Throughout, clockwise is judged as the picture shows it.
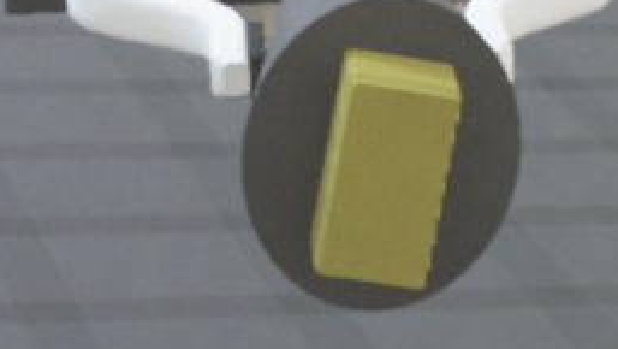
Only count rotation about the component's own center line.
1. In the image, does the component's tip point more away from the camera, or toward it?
Toward

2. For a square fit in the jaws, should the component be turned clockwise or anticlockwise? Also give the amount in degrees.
12° anticlockwise
